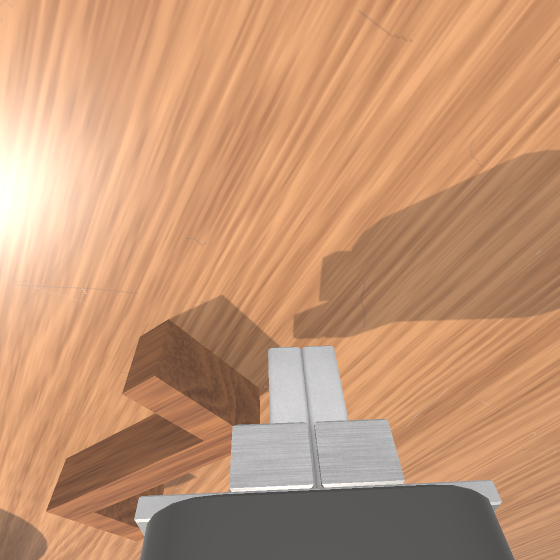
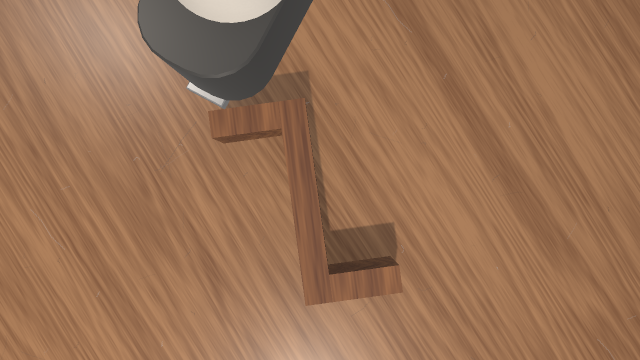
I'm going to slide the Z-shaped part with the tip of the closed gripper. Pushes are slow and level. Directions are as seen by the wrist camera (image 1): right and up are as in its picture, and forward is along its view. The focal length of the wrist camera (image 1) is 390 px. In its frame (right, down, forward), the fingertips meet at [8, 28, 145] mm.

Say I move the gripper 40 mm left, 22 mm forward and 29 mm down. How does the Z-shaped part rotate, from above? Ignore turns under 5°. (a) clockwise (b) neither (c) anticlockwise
b
